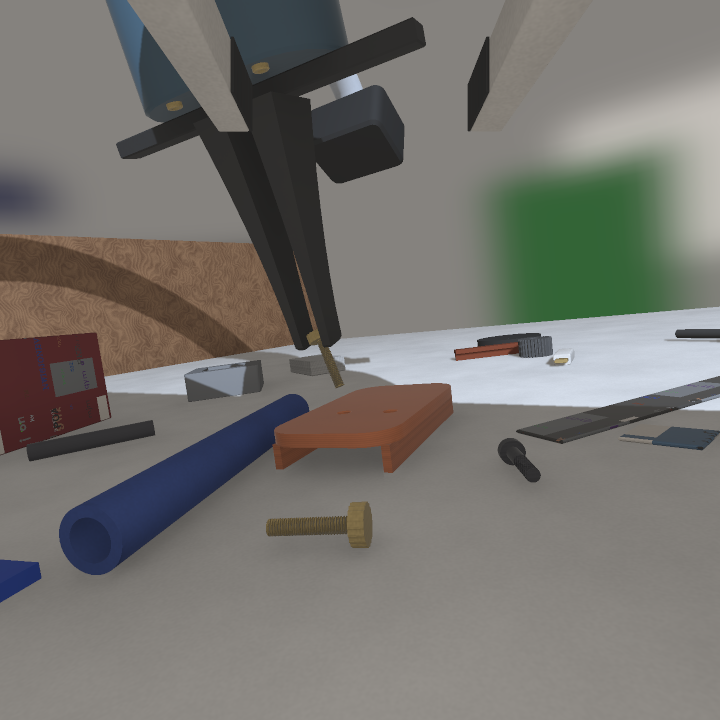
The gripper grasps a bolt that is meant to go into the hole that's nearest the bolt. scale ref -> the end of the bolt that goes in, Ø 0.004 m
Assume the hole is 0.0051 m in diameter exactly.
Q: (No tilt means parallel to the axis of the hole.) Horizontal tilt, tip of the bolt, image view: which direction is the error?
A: Right

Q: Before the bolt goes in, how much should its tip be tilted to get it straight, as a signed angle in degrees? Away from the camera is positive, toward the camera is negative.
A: +16°
